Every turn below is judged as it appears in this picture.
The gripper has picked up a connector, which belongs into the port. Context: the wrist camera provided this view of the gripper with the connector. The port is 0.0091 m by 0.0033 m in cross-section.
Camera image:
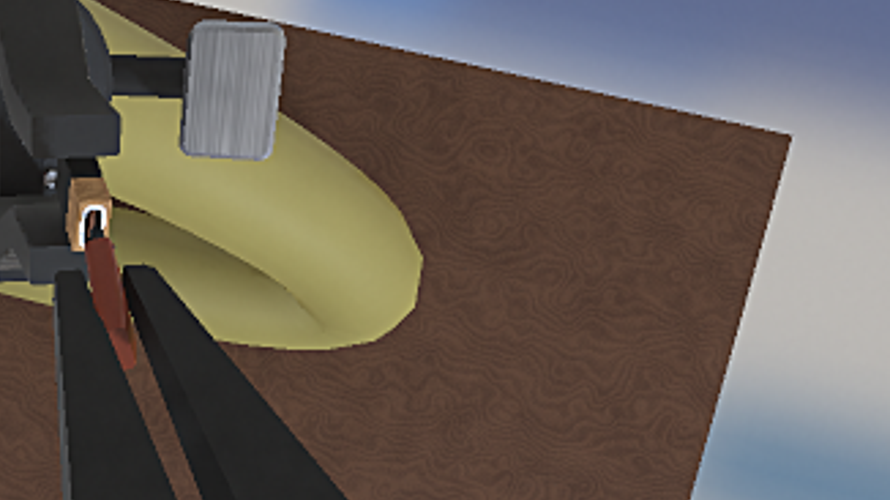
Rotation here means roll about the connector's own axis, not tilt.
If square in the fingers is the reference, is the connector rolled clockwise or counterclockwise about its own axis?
Counterclockwise

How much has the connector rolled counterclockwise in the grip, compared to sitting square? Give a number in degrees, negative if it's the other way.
19
